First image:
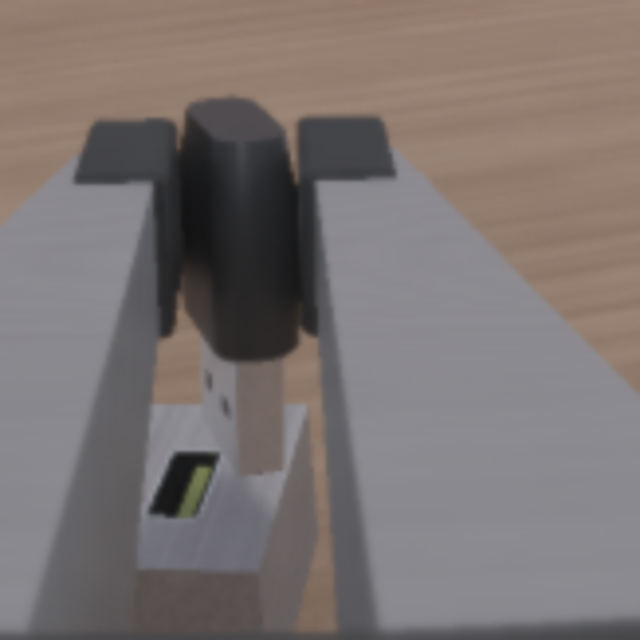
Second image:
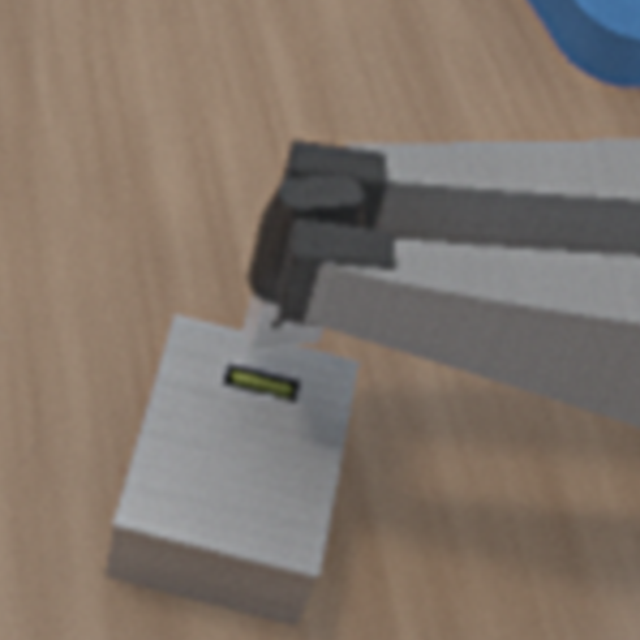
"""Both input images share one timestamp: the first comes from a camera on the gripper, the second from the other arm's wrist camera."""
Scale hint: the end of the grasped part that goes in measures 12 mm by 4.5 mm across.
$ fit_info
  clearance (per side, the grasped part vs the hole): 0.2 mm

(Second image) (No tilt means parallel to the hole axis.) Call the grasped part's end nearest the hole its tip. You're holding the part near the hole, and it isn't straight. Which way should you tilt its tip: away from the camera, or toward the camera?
away
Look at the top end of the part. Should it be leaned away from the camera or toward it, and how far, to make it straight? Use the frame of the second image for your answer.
Toward the camera, 4 degrees
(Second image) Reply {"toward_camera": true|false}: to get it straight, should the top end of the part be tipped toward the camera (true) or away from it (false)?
{"toward_camera": true}
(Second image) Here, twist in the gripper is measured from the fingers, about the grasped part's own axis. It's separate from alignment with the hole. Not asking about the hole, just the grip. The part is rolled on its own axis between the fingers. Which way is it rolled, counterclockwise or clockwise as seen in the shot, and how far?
Counterclockwise, 17°
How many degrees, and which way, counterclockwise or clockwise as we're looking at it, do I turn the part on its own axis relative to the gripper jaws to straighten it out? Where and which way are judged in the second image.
17 degrees clockwise
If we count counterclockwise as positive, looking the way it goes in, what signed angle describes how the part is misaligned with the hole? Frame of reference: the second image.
27°
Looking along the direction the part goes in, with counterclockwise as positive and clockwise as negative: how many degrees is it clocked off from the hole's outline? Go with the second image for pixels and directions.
27°
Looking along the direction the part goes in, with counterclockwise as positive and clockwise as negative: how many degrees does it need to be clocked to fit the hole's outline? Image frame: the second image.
-27°
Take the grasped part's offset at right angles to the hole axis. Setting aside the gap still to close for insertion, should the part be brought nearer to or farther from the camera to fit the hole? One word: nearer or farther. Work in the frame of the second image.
nearer
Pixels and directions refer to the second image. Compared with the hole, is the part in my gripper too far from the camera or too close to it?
It's too far from the camera.
